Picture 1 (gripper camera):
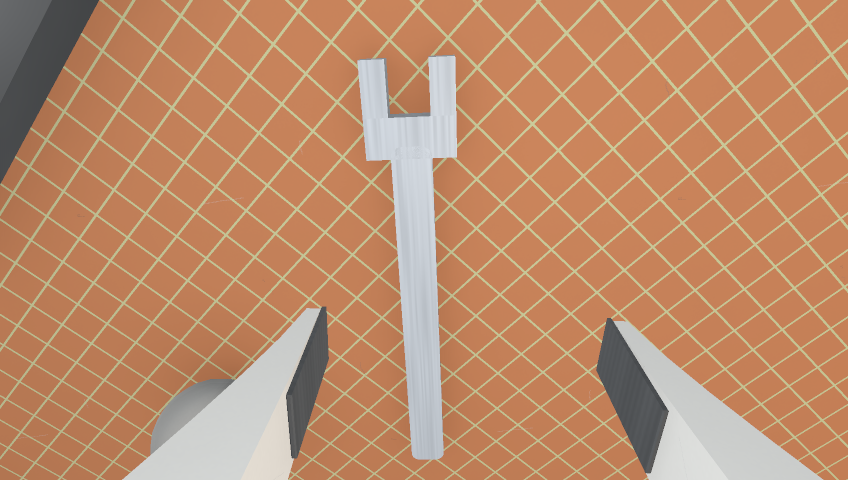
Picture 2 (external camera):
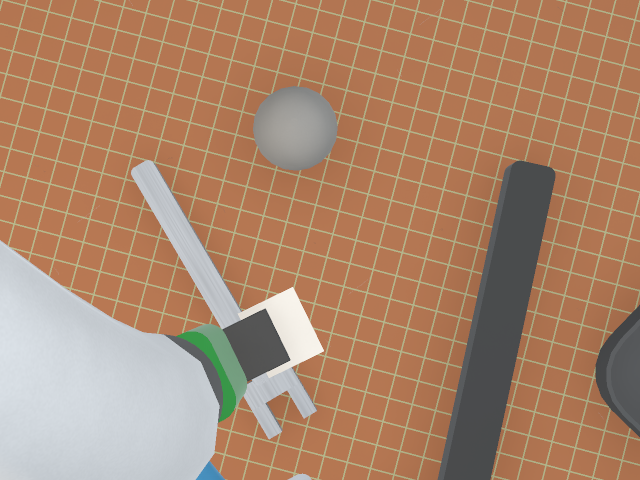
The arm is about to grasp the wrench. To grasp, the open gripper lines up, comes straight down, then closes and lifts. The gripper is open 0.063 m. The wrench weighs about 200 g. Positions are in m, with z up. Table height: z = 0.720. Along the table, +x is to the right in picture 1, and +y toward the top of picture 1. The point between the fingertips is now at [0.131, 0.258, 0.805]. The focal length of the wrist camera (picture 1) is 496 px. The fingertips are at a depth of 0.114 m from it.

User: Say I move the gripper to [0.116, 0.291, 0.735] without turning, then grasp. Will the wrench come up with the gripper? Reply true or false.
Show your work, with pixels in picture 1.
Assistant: Open fingertips: [317, 131] and [504, 138]
Their height above the table: 0.015 m
Way in: clear.
Between the pads: nothing. They close 0.006 m short of it.
Answer: false
